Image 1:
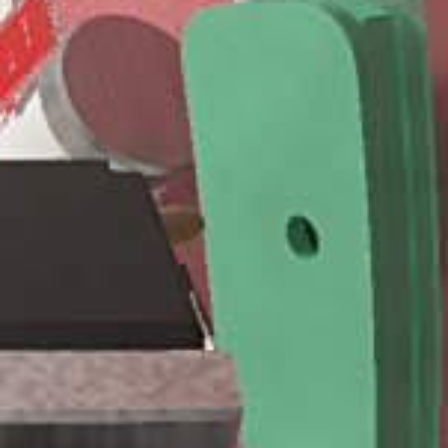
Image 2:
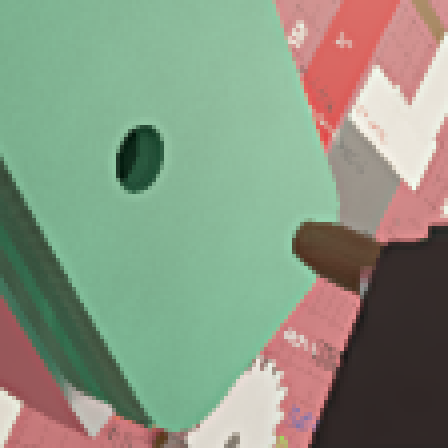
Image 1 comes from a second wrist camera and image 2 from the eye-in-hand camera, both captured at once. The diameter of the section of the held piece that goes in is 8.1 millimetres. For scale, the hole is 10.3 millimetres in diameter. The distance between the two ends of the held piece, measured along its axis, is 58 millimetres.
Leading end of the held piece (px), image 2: [303, 238]
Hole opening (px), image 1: [302, 237]
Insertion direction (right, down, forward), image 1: [0.87, -0.28, 0.41]
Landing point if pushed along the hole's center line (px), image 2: [170, 200]
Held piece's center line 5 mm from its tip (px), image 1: [177, 226]

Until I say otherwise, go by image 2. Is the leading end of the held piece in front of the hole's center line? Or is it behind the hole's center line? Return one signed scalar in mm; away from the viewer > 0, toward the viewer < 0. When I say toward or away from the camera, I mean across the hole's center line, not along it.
9.2

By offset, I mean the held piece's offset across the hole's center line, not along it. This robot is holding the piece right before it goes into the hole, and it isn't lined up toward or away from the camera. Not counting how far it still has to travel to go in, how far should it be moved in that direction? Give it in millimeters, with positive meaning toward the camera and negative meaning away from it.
+9.2 mm
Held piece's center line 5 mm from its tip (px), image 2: [330, 251]

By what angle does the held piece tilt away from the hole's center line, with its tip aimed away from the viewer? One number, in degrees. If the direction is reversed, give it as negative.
-4
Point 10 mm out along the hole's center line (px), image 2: [188, 171]
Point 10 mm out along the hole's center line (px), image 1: [268, 250]
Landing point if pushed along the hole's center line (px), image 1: [292, 191]

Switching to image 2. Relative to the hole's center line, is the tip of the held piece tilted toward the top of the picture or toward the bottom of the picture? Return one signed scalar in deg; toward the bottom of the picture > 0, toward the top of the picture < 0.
-7

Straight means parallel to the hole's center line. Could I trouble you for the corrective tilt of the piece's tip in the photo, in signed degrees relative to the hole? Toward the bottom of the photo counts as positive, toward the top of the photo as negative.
+7°
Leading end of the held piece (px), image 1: [196, 222]
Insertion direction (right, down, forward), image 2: [-0.87, -0.28, 0.42]
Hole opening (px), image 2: [140, 158]
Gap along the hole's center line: 26.2 mm

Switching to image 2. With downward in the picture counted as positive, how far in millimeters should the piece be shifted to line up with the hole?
-4.7 mm
